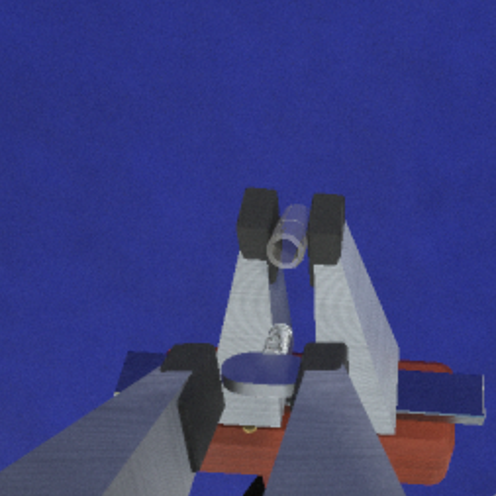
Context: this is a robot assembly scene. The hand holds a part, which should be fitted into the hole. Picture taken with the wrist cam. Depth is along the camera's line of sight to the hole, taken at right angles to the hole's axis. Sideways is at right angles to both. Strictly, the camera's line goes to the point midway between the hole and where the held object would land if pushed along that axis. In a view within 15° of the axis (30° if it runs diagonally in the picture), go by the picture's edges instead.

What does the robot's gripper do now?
Shift the part 5 mm left and 10 mm toward the camera. Then guide it straight in.
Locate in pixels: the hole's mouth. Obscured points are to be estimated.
[285, 251]
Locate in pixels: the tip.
[281, 332]
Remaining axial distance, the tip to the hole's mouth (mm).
19 mm
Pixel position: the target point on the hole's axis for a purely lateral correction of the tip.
[271, 284]
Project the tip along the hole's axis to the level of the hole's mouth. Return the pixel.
[293, 295]
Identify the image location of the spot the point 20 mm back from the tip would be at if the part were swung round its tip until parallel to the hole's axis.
[265, 380]
